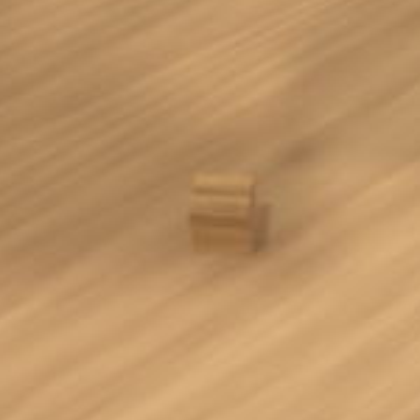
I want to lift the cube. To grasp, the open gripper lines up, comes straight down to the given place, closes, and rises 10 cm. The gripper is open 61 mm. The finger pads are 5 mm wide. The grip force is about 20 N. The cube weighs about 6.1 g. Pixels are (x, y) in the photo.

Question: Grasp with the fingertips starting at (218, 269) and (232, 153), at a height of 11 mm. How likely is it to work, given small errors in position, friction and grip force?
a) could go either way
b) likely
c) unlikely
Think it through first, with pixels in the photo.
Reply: Way in: clear.
The fingers overlap it by 10 mm from their tips.
Width at the pads: 21 mm
Once gripped, the pads press on it head-on.
Weight: about 6.1 g
Center of mass: (224, 214), 1 mm horizontally from the middle of where it's gripped
The pads can hold that.
Answer: b
